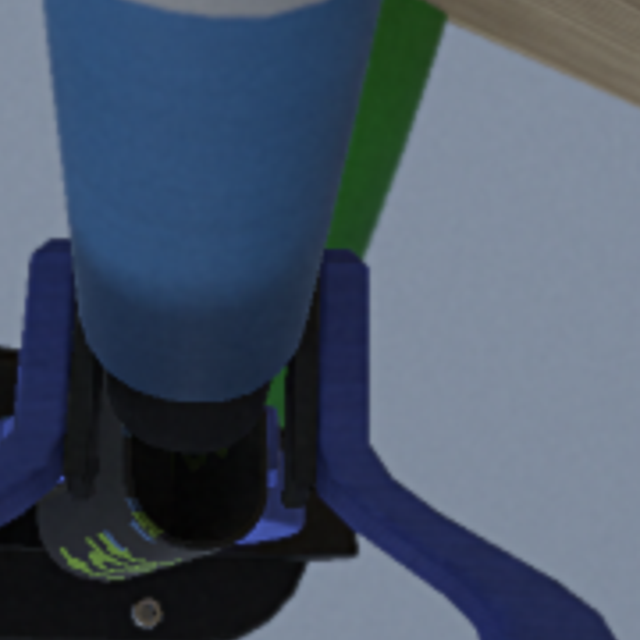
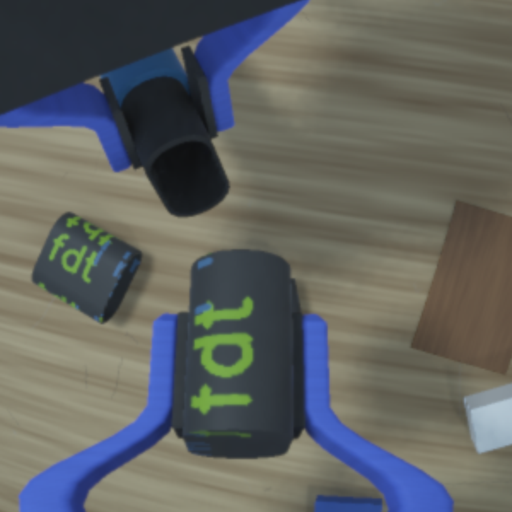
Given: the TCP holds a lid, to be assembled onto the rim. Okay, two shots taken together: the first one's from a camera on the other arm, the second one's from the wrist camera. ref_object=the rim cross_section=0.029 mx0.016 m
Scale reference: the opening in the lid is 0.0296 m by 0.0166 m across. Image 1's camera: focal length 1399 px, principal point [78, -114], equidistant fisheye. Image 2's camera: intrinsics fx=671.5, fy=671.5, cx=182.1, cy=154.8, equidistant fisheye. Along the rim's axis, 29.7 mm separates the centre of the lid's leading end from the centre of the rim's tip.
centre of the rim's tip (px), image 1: [199, 316]
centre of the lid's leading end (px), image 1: [196, 420]
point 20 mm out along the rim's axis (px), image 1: [194, 383]
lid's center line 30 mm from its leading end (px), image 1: [107, 466]
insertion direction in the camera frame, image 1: [-0.05, -0.65, -0.76]
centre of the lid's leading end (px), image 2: [240, 284]
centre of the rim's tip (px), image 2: [189, 179]
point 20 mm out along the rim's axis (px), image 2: [221, 249]
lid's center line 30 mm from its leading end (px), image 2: [238, 434]
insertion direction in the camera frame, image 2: [-0.32, -0.71, 0.63]
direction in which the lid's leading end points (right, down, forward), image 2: [0.05, -0.82, 0.56]
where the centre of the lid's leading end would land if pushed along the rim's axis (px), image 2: [191, 175]
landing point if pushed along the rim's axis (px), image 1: [205, 328]

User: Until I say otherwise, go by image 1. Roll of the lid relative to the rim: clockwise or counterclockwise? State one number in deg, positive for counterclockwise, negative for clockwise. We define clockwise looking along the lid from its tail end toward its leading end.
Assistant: -12

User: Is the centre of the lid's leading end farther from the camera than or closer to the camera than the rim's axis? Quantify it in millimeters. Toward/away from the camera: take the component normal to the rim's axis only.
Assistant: closer, 1 mm

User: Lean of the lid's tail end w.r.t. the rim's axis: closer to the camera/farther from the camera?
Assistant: farther

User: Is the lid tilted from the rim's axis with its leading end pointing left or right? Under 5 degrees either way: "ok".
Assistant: right

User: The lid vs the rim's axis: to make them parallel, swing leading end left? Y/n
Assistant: yes

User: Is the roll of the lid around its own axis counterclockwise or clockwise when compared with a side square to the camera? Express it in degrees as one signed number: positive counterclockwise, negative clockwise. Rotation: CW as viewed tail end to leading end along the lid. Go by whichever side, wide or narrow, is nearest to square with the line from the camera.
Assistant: 29
